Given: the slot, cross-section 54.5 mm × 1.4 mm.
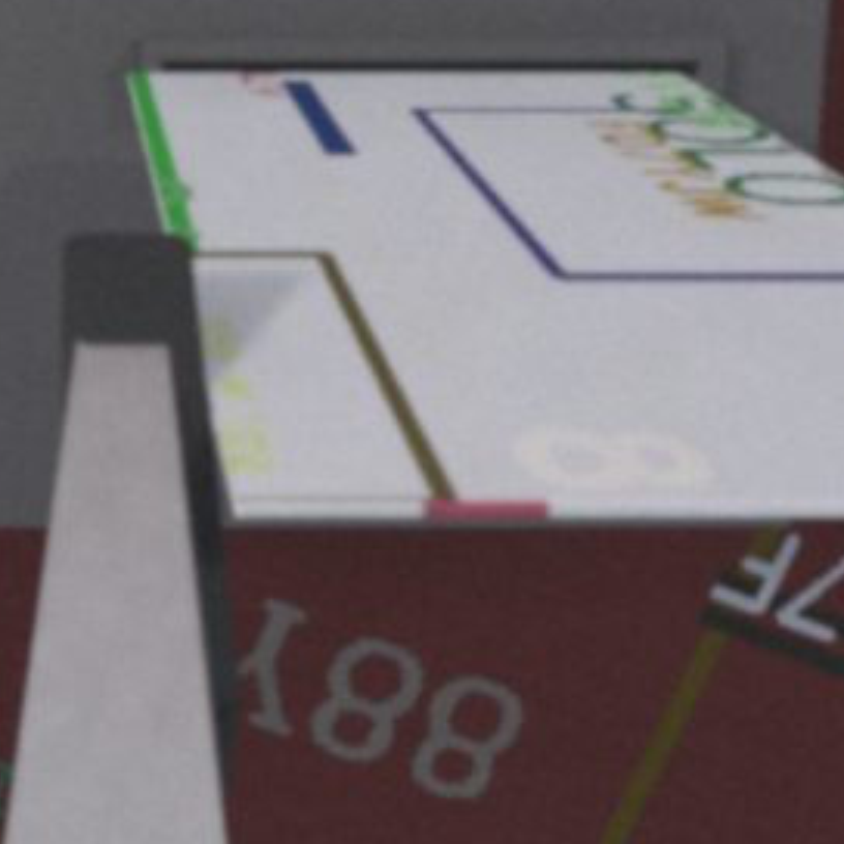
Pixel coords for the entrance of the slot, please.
(432, 71)
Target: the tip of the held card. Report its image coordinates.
(403, 77)
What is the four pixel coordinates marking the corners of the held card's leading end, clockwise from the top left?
(143, 73), (663, 73), (663, 82), (143, 82)
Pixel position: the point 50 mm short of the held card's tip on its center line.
(561, 253)
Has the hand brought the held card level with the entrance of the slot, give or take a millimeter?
No
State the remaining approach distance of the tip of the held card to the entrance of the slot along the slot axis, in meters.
0.005 m
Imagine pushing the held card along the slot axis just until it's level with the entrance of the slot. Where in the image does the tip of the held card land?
(391, 66)
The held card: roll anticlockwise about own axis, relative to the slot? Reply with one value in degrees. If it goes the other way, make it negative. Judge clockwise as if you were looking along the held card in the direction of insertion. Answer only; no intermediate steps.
0.0
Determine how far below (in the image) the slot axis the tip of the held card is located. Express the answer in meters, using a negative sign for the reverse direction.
-0.001
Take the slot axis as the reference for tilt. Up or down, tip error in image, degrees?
Up 1.8°
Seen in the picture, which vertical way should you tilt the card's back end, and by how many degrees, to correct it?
Up, 1.8°
